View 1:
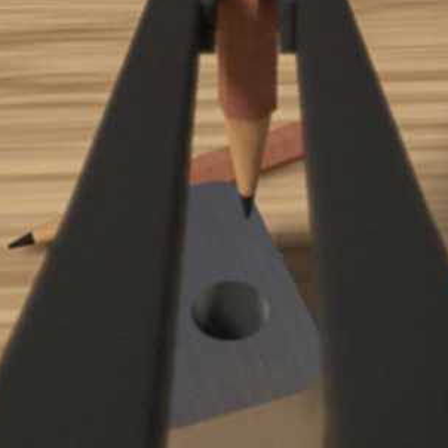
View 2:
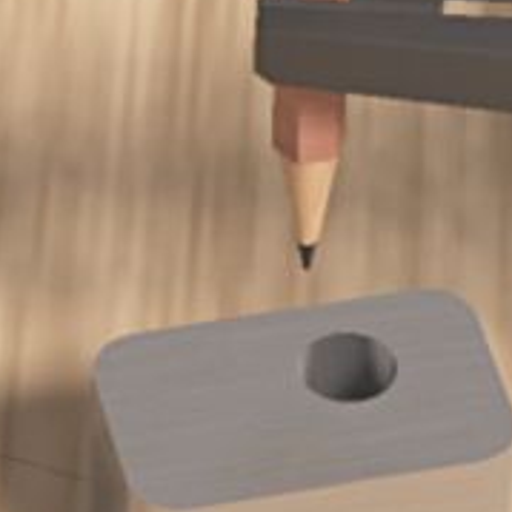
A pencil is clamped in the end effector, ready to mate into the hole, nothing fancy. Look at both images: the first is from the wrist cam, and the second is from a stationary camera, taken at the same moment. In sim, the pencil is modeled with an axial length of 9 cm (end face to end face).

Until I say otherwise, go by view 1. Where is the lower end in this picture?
(247, 216)
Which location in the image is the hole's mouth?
(229, 309)
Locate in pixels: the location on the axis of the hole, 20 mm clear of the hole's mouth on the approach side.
(226, 210)
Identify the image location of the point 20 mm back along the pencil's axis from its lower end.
(247, 111)
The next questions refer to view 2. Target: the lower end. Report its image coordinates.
(306, 268)
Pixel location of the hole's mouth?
(347, 367)
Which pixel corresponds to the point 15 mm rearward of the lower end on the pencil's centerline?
(308, 177)
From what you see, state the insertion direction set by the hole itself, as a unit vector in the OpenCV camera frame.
[-0.04, 0.67, 0.74]
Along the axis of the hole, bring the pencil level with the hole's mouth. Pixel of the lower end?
(303, 347)
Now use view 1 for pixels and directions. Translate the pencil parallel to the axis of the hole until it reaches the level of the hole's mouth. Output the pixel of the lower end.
(248, 282)
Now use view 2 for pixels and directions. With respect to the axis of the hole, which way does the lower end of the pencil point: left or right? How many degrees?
right, 1°
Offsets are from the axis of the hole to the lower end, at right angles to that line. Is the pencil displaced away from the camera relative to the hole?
Yes
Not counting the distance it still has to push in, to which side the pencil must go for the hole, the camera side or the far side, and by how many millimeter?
To the camera side, 3.2 mm.
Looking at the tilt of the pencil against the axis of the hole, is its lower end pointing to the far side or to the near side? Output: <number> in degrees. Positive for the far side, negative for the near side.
-1
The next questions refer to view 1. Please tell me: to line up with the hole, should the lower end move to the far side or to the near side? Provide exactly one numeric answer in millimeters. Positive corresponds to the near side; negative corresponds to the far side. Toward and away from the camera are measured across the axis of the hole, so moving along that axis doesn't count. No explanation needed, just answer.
5.6
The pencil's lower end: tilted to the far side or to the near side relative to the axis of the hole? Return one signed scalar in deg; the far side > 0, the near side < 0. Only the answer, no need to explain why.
-1
